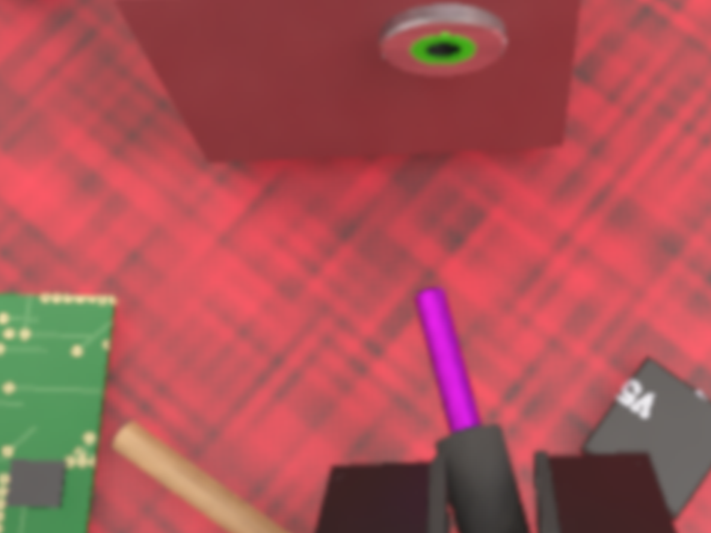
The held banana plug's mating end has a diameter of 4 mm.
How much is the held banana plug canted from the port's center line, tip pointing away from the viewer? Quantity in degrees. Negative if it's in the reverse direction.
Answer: 1
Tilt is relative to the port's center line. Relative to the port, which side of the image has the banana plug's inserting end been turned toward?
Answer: Left
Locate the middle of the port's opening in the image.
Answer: (443, 49)
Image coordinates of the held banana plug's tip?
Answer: (428, 290)
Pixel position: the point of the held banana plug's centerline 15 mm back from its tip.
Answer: (461, 410)
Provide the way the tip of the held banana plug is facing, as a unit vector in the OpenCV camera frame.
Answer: [-0.26, -0.92, 0.30]
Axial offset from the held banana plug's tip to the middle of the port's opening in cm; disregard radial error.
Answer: 3.1 cm
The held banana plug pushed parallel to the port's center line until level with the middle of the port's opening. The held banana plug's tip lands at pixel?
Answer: (420, 51)
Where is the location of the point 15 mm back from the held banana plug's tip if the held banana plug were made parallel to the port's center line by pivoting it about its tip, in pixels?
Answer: (432, 415)
